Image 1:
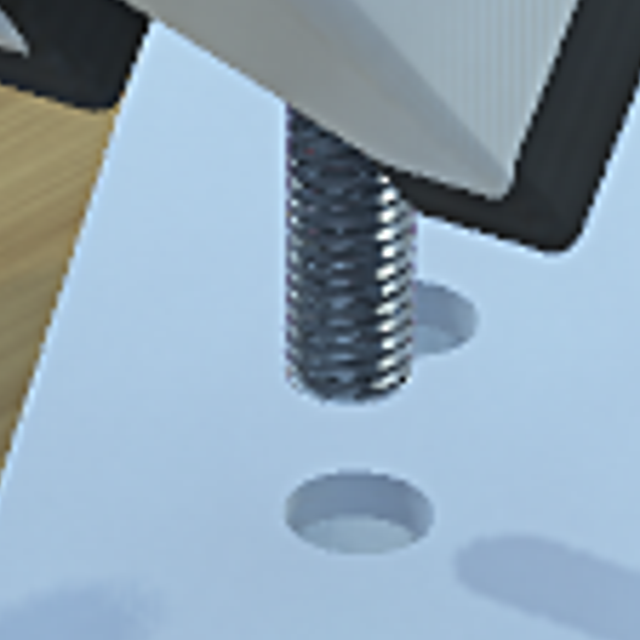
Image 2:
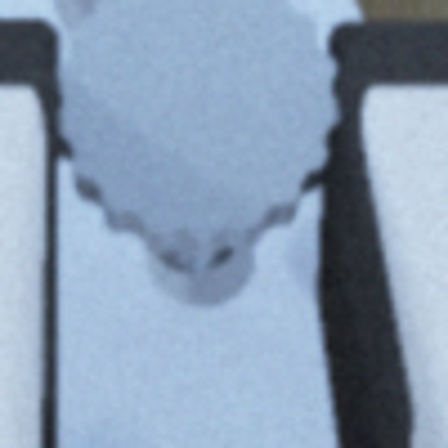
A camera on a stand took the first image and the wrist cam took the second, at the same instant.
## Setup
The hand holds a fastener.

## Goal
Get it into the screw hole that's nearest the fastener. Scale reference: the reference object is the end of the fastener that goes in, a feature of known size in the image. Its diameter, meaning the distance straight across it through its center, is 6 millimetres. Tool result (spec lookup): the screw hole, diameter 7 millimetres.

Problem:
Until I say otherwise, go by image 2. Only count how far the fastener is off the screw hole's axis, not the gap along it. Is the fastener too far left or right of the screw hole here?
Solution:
left
